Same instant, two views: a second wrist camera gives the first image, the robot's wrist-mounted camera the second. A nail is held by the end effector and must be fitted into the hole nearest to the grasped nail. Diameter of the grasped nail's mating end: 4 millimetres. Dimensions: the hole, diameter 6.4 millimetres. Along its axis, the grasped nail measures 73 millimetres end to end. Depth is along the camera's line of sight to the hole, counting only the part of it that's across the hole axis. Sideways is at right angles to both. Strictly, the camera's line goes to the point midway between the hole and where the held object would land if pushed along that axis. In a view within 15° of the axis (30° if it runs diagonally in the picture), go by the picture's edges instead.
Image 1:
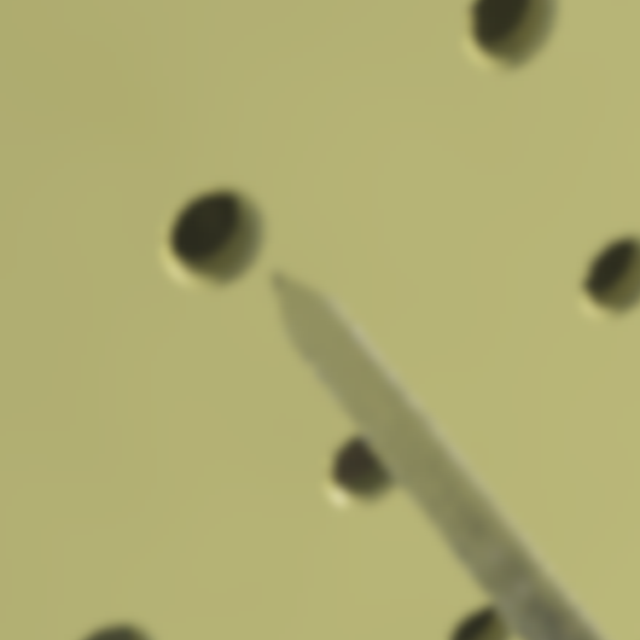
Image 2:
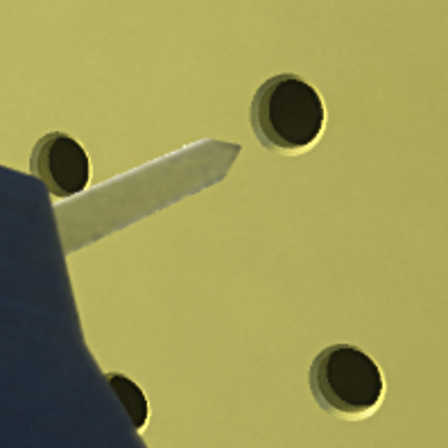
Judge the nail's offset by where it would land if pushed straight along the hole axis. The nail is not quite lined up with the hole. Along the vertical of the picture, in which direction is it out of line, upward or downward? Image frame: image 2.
Downward
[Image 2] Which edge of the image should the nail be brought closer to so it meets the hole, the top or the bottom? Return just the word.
top
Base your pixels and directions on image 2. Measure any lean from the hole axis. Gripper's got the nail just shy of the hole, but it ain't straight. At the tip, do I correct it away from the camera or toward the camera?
Toward
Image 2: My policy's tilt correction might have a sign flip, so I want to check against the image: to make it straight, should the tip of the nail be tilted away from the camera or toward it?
The tip should be tilted toward the camera.
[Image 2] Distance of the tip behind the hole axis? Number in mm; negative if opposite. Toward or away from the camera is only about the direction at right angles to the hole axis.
+1.6
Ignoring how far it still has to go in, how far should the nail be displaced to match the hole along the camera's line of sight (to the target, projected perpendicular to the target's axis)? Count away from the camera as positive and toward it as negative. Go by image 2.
-1.6 mm
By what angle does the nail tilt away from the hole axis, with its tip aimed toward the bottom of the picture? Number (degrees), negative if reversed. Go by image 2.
-2
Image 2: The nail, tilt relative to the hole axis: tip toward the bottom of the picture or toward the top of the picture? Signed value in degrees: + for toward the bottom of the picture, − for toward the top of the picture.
-2
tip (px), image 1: (274, 272)
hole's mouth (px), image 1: (214, 239)
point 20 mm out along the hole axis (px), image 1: (355, 403)
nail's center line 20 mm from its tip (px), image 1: (411, 445)
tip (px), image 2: (238, 147)
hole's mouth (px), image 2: (287, 115)
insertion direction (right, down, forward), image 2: [0.64, -0.30, 0.71]
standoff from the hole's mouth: 7.7 mm
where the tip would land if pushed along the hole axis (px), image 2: (277, 133)
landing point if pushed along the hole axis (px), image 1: (221, 211)
